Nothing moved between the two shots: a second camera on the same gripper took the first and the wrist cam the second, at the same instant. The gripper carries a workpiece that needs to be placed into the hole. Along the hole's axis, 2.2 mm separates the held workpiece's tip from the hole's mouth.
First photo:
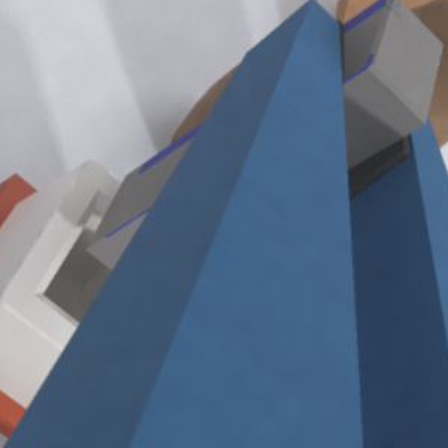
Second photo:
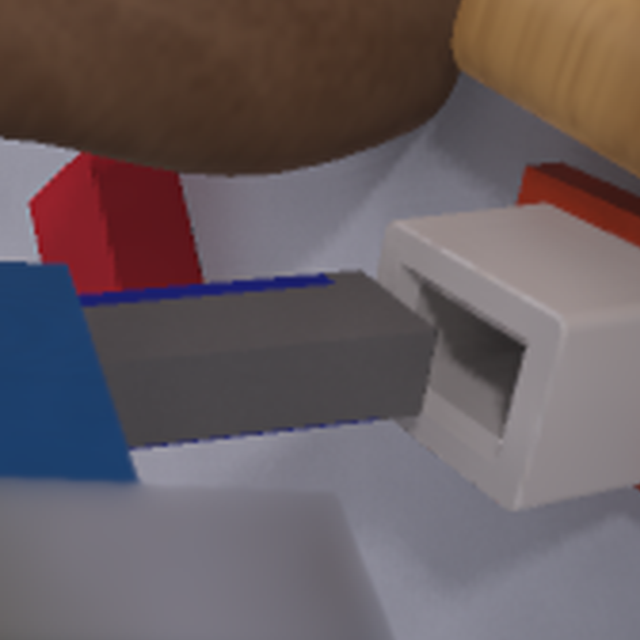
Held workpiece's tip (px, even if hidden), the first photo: (130, 233)
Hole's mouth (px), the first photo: (104, 269)
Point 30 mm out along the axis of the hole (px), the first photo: (230, 207)
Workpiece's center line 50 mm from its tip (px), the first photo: (368, 80)
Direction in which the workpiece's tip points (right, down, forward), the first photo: [-0.70, 0.46, 0.55]
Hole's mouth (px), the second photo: (446, 360)
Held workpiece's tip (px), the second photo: (394, 340)
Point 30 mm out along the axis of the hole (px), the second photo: (201, 400)
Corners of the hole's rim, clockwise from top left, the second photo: (408, 283), (511, 348), (487, 442), (389, 371)
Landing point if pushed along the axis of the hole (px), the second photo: (410, 337)
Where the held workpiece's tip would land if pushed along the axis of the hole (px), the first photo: (121, 237)
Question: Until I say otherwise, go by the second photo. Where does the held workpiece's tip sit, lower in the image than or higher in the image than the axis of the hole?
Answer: Higher
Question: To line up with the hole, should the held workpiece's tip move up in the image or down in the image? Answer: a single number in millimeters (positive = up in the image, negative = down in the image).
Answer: -3.1
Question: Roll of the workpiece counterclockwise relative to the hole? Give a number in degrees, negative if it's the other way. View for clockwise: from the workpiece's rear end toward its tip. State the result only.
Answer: 0
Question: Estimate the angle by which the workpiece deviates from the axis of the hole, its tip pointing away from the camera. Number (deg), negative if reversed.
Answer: -6
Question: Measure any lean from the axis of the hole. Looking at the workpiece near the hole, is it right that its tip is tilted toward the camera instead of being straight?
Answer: Yes
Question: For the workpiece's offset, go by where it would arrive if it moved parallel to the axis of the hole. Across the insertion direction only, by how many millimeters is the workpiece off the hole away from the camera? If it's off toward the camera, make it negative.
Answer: +5.3 mm
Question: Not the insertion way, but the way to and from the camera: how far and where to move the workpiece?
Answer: 5.3 mm closer to the camera
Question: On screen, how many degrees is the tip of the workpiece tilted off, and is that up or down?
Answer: 3°, down
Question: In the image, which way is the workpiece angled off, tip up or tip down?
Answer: Tip down
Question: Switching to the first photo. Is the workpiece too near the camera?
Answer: No
